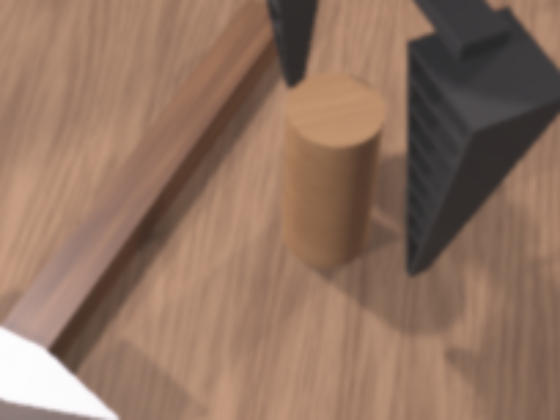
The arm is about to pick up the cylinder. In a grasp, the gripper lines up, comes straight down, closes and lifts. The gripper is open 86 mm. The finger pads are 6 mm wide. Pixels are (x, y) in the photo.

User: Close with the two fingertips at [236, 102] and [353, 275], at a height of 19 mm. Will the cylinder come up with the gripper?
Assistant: Yes
